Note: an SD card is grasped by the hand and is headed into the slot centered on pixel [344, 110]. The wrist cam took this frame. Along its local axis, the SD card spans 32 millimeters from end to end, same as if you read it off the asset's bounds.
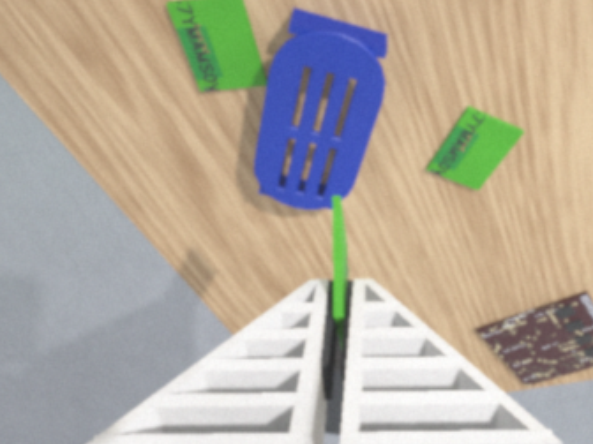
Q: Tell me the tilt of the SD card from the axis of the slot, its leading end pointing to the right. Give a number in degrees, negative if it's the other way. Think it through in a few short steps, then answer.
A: Leading end at (340, 221)
30 mm back along its center line: (342, 329)
If it were straight, that would be at (331, 314)
The difference has a component of 13.2 px to the right
At about 4.35 px/mm, that's 13.2 / 4.35 = 3.0 mm
Its rear end leans asin(3.0 / 30) = 6° that way, so its leading end points to the left
Answer: -6
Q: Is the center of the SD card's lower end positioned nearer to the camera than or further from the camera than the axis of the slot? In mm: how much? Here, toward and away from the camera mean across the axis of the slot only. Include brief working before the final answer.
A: Leading end at (340, 221), slot at (344, 110)
Gap along the axis ≈ 60.8 mm
Pushed straight in, it lands at (352, 93)
Its miss has a component of 18.3 px nearer to the camera
Scale that way ≈ 2.56 px/mm
Offset = 18.3 / 2.56 = 7.1 mm
Answer: 7.1 mm nearer
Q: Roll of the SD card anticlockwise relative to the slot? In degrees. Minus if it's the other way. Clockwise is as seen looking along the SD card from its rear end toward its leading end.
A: +17
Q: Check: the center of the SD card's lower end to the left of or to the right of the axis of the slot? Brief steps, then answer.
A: Leading end at (340, 221), slot at (344, 110)
Gap along the axis ≈ 60.8 mm
Pushed straight in, it lands at (352, 93)
Its miss has a component of 6.5 px to the right
Scale that way ≈ 3.0 px/mm
Offset = 6.5 / 3.0 = 2.2 mm
Answer: Right
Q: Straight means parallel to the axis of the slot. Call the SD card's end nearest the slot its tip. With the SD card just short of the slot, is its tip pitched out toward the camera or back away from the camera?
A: Out toward the camera
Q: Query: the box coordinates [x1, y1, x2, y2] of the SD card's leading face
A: [332, 195, 347, 244]
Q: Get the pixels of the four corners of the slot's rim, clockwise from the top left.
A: (349, 79), (356, 81), (339, 139), (332, 137)
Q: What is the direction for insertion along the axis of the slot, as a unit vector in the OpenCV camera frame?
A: [0.01, -0.73, 0.69]
